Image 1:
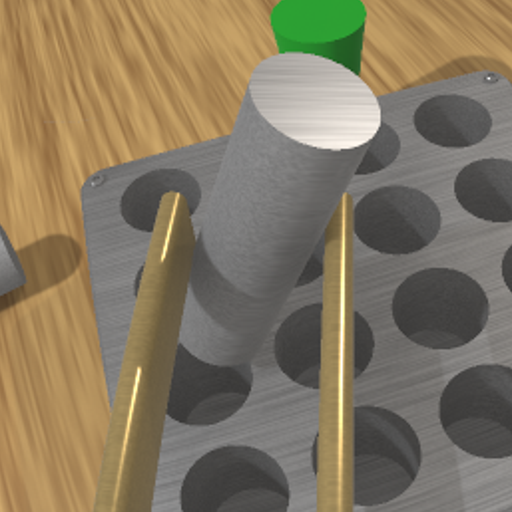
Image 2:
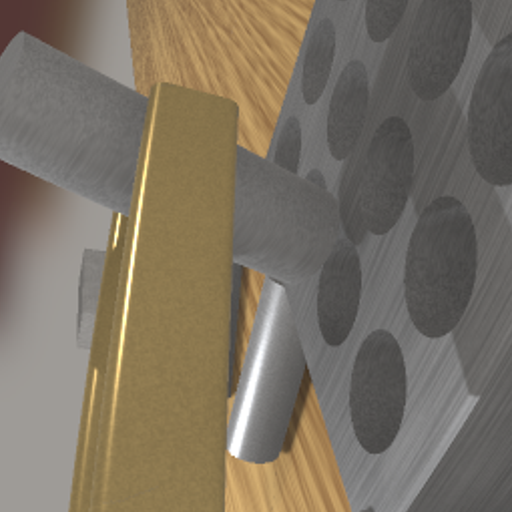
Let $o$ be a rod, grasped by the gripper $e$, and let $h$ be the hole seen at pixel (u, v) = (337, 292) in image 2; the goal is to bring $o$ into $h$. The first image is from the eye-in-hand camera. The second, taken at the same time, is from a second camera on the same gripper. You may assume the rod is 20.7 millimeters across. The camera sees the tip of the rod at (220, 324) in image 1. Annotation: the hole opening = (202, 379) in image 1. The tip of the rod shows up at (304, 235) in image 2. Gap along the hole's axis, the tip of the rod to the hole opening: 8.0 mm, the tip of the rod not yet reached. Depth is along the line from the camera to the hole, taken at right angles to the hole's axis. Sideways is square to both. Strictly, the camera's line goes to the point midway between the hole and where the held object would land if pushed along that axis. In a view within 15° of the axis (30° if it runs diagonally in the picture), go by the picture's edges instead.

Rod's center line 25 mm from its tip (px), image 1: (246, 260)
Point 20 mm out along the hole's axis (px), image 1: (182, 334)
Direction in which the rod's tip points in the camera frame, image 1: [-0.35, 0.64, 0.68]
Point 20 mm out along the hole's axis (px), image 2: (243, 281)
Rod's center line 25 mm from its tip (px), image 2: (205, 190)
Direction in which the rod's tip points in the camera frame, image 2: [0.76, 0.43, 0.50]
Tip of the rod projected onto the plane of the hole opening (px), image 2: (340, 240)
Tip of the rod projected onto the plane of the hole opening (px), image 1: (227, 342)
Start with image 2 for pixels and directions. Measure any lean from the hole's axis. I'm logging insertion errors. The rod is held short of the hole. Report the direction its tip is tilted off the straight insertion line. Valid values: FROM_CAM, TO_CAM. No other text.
FROM_CAM
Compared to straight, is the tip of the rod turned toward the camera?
No
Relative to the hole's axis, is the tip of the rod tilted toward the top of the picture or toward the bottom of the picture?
Down
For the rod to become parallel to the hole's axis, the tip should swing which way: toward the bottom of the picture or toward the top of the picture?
Up
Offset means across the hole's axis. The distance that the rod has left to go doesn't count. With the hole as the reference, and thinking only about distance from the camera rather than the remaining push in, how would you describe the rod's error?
Further from the camera than the target
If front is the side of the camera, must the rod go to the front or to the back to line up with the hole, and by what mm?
To the front, 2 mm.
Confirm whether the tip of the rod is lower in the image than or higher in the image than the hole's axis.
Higher
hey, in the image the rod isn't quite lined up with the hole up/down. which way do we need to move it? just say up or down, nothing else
down
